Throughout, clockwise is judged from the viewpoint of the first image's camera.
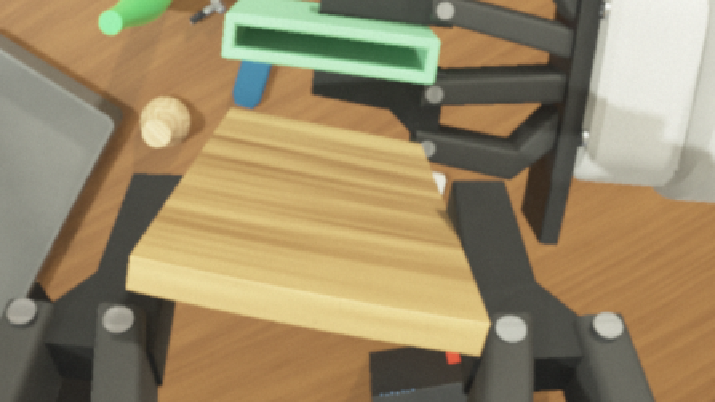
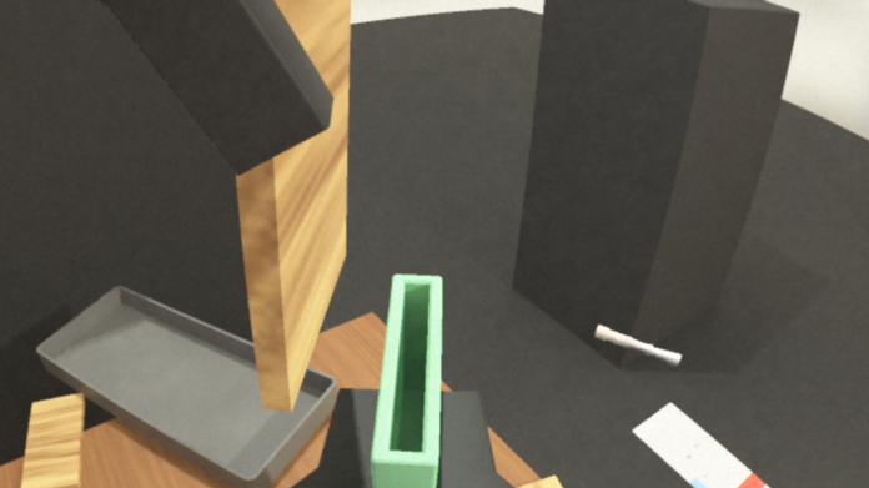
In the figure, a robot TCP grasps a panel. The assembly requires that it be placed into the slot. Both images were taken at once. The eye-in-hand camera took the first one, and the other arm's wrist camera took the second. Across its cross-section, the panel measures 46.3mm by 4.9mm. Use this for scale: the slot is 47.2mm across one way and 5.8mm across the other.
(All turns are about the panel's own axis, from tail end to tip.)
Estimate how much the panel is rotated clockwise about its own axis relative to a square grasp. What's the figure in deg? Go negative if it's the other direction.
10

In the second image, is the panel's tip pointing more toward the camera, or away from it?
away

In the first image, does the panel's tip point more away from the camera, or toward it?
away

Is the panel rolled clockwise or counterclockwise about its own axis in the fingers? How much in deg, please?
10 deg clockwise
